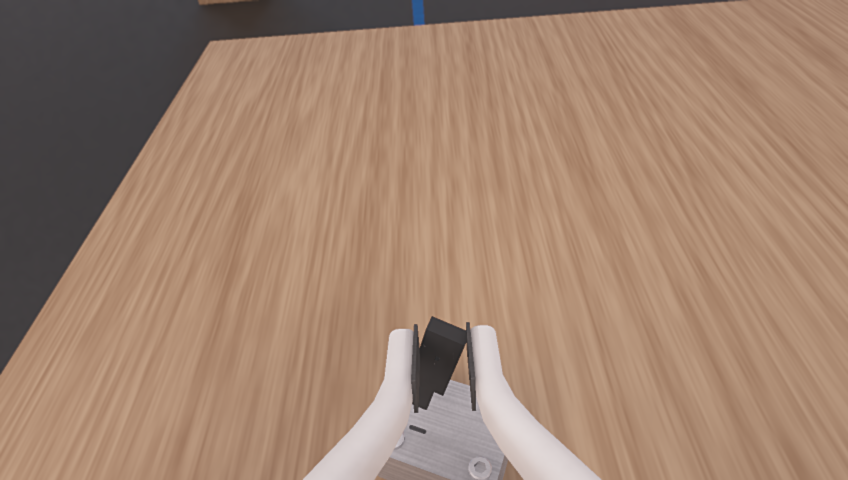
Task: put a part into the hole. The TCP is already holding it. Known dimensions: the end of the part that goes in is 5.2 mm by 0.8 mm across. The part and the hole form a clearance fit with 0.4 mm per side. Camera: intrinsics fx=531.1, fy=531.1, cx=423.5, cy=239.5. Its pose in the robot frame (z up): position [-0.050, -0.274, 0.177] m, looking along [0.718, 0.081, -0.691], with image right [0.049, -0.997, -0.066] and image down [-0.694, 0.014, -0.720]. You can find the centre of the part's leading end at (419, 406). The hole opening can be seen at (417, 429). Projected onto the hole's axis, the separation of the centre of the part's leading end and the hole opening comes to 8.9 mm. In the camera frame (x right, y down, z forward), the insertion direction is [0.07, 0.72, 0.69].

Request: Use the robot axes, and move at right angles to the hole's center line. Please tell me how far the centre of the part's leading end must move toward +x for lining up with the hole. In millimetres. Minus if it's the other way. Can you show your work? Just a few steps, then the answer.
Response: Move to the right ≈ -1.6 mm, along [0.19, -0.98, 0.00]
Move further from the camera ≈ -2.7 mm, along [0.98, 0.19, 0.00]
x: -1.6 × 0.19 + -2.7 × 0.98 = -3.0 mm
=> -3.0

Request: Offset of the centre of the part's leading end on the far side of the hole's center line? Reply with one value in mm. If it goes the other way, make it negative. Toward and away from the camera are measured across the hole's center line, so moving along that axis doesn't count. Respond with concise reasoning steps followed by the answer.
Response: Leading end at (419, 406), hole at (417, 429)
Gap along the axis ≈ 8.9 mm
Pushed straight in, it lands at (421, 420)
Its miss has a component of 8.2 px further from the camera
Scale that way ≈ 2.98 px/mm
Offset = 8.2 / 2.98 = 2.8 mm
=> 2.8

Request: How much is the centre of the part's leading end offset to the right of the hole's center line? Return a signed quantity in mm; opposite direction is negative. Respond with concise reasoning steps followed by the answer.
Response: Leading end at (419, 406), hole at (417, 429)
Gap along the axis ≈ 8.9 mm
Pushed straight in, it lands at (421, 420)
Its miss has a component of 4.9 px to the right
Scale that way ≈ 3.18 px/mm
Offset = 4.9 / 3.18 = 1.5 mm
=> 1.5

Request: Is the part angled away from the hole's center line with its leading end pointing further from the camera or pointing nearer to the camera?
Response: further

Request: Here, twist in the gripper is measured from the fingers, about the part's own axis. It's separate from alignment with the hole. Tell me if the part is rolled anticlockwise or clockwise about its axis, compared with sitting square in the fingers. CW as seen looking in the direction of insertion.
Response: clockwise

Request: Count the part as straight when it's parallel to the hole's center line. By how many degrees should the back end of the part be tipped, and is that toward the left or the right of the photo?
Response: 14°, toward the left.

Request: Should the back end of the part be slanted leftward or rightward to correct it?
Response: It should be slanted leftward.

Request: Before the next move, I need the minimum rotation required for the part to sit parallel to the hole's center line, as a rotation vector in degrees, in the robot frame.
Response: [-15, 1, 0]

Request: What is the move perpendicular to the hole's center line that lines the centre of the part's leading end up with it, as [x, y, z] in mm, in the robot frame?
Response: [-3.0, 1.0, 0.0]

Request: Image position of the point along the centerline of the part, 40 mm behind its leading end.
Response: (447, 332)

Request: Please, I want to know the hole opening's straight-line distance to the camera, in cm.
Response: 17.7 cm

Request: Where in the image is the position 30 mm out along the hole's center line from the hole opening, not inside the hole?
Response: (409, 377)

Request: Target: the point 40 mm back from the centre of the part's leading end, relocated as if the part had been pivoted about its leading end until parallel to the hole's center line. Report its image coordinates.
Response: (408, 326)
